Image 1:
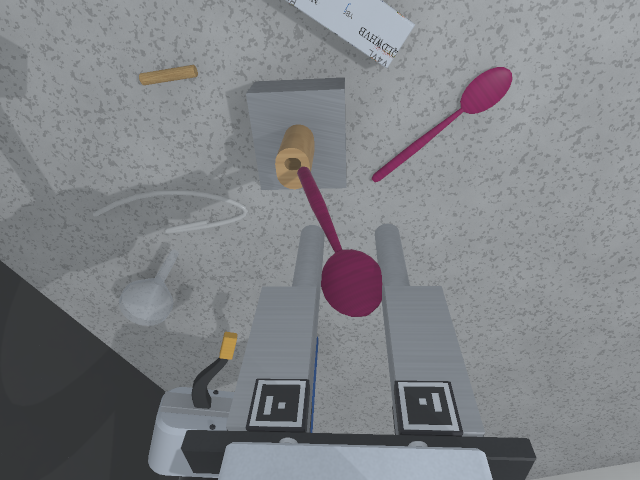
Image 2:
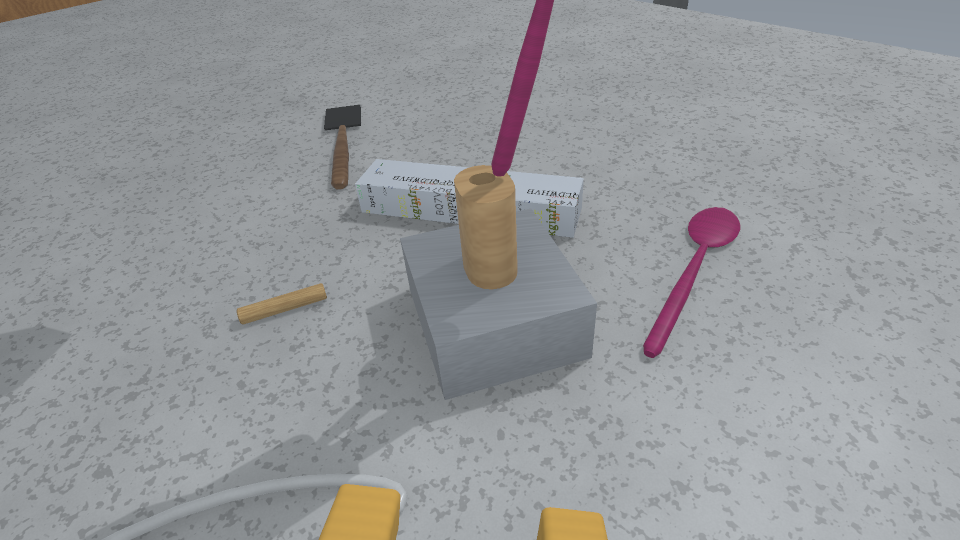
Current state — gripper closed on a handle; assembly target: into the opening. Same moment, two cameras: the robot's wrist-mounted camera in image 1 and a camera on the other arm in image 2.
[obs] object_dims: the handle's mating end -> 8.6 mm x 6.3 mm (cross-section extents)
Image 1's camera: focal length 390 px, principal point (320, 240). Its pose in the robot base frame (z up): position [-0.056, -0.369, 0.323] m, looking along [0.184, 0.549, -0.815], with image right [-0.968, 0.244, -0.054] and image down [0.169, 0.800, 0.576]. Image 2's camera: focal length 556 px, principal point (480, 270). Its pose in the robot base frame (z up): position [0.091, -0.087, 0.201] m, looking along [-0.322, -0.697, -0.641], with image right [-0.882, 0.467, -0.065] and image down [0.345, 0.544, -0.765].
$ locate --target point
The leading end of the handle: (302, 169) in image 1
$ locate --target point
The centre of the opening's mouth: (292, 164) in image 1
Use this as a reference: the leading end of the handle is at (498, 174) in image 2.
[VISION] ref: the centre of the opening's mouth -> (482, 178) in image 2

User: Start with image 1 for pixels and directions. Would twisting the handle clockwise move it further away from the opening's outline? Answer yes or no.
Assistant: No
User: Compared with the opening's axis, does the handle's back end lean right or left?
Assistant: Right
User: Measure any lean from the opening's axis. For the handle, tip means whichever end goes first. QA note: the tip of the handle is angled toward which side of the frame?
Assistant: Left
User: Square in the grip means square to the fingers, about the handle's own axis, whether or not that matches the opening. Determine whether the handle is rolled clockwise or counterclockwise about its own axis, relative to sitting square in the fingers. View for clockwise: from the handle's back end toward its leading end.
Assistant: Counterclockwise
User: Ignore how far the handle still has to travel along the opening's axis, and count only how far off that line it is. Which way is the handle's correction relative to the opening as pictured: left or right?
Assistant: Left
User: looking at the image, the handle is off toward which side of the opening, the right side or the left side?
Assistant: the right side
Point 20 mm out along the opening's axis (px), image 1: (289, 177)
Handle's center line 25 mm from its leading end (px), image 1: (310, 187)
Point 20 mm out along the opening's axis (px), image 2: (479, 134)
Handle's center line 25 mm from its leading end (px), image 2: (513, 117)
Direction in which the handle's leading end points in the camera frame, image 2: [-0.22, 0.78, 0.59]
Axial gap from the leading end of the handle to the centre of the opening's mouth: 2 mm
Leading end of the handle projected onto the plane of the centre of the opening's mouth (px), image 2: (498, 179)
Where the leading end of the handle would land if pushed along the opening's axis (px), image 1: (302, 167)
